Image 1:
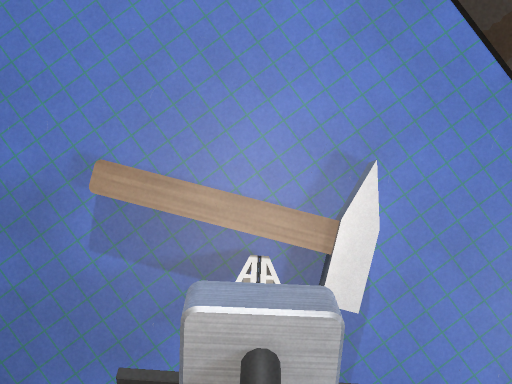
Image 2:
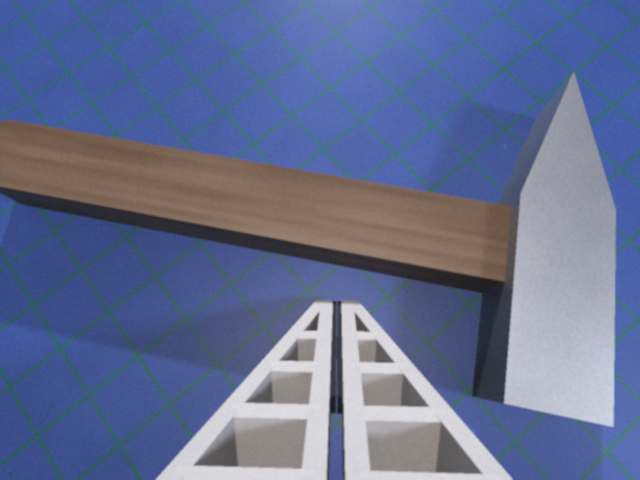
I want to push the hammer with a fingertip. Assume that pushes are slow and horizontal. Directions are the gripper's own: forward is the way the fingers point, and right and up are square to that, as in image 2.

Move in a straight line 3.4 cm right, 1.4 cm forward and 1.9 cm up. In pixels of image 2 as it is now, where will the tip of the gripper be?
(458, 225)

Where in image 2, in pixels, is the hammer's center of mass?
(509, 260)

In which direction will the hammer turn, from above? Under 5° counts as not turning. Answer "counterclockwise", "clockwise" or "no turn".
clockwise
